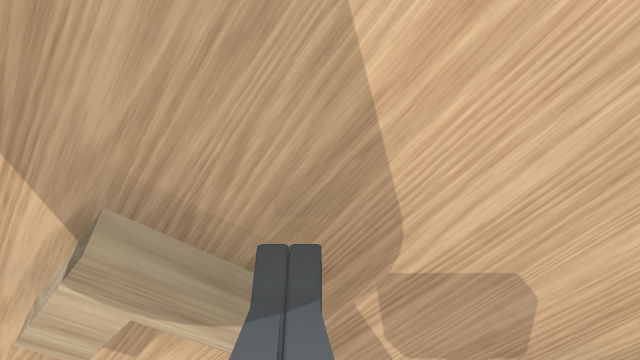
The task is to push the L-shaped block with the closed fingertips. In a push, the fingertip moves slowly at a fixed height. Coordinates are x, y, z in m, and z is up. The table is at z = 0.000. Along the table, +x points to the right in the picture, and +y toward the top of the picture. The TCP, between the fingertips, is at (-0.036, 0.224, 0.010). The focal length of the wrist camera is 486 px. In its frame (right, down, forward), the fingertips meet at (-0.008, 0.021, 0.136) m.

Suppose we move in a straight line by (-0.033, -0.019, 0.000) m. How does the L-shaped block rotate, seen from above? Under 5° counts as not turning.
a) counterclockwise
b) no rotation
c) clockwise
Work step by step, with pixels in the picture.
The push goes from (290, 254) to (184, 290).
In the picture, it goes mostly left.
The center of mass is at (152, 300).
The push's line passes through the center of mass.
Pushing left, through the center of mass, slides it with almost no turn.
Answer: b

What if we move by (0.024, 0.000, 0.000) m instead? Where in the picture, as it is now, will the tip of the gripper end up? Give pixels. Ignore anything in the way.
(377, 254)

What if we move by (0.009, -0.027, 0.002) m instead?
(321, 310)
